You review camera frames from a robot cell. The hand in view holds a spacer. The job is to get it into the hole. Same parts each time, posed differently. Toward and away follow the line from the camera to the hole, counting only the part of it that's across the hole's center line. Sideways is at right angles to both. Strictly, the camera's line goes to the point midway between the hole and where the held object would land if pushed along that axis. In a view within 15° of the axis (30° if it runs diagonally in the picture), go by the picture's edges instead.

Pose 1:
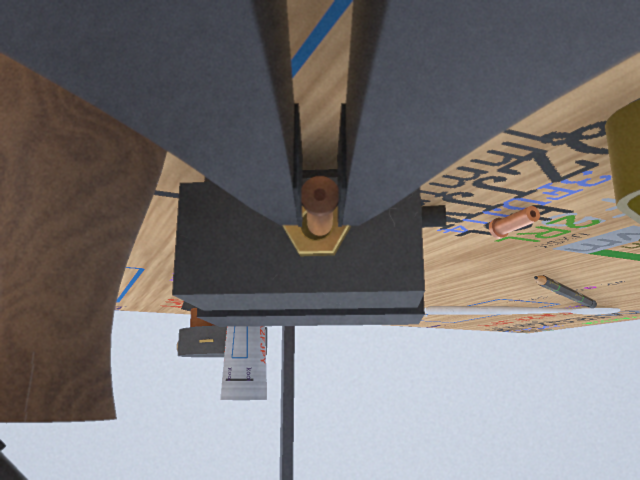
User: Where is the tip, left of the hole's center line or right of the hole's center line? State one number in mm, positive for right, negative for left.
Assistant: +1
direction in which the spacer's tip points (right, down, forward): [0.00, 0.26, 0.97]

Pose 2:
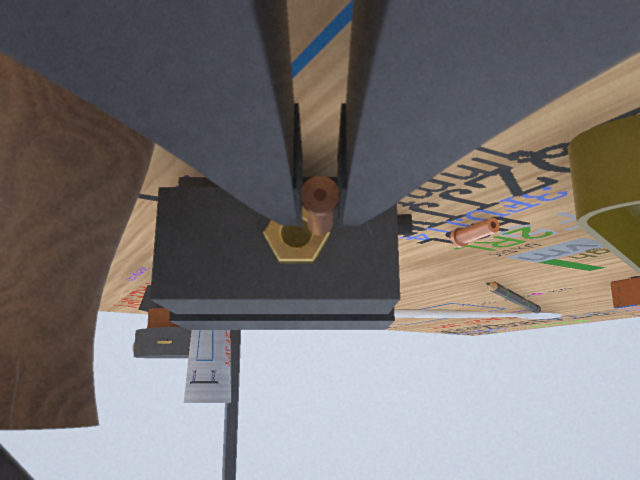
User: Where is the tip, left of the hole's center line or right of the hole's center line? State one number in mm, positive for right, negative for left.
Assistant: +6
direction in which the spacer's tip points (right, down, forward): [0.00, 0.26, 0.97]

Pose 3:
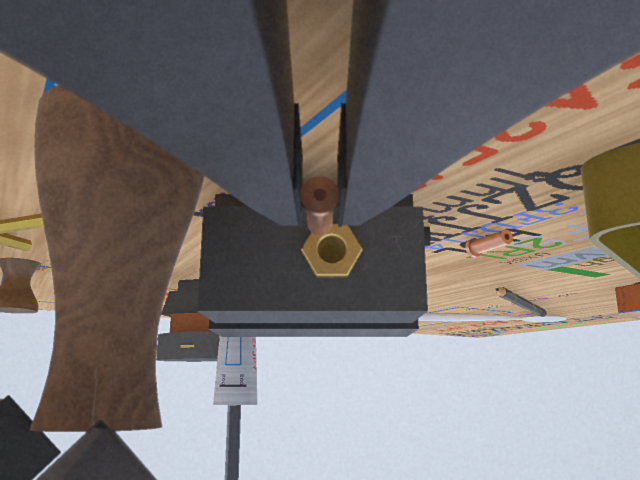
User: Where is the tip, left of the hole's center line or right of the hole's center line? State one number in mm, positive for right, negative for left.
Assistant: -3
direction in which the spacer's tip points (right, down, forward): [0.00, 0.26, 0.97]

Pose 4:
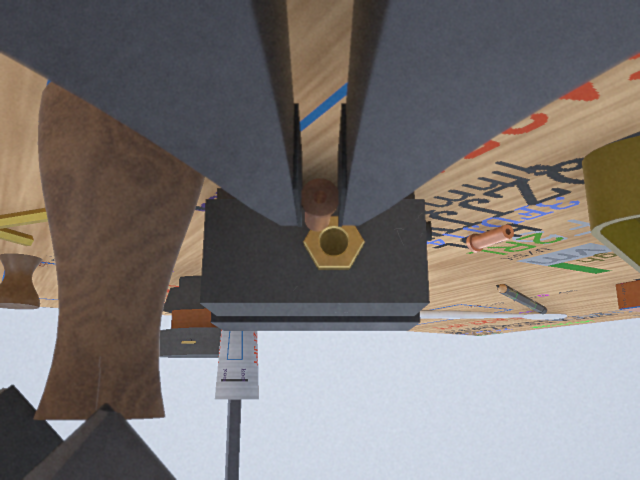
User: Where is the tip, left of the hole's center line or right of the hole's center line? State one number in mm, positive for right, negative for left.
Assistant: -5
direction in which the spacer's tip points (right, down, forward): [-0.03, 0.18, 0.98]

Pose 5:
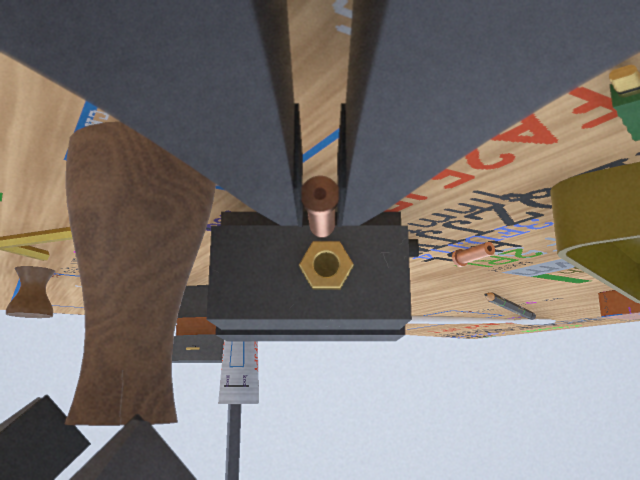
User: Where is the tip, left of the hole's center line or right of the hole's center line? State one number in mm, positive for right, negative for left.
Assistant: -2
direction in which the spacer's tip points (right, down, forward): [0.03, 0.29, 0.96]

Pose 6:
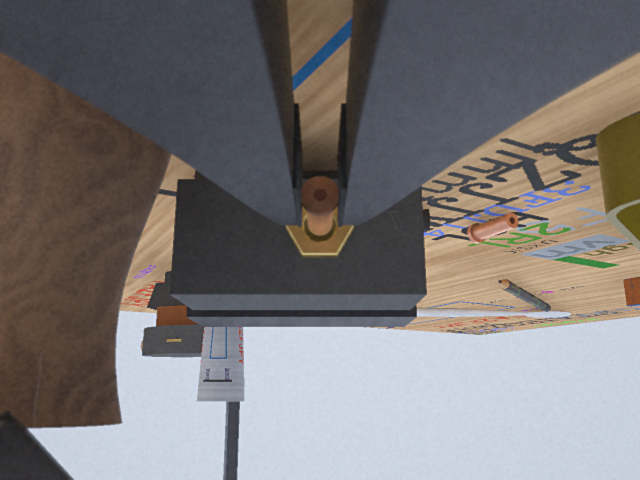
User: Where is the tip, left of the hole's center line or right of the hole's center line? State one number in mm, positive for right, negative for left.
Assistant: 0
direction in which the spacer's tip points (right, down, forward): [0.00, 0.26, 0.97]

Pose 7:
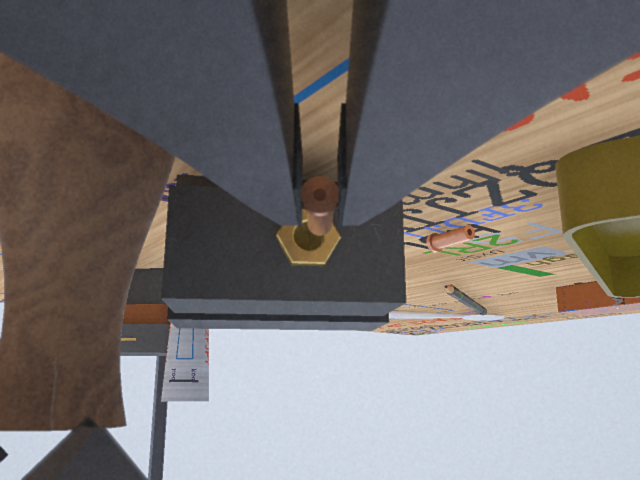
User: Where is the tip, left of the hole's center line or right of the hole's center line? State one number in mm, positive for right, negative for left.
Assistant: +1
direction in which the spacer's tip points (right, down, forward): [0.00, 0.26, 0.97]

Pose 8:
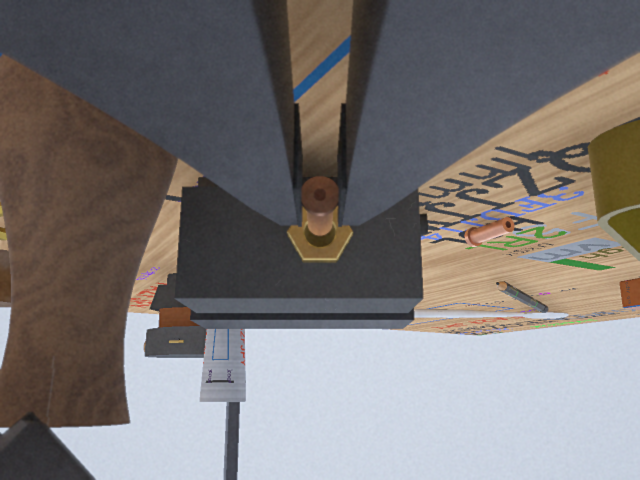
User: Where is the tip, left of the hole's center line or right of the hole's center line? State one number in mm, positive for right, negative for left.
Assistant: 0
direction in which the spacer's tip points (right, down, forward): [0.00, 0.26, 0.97]
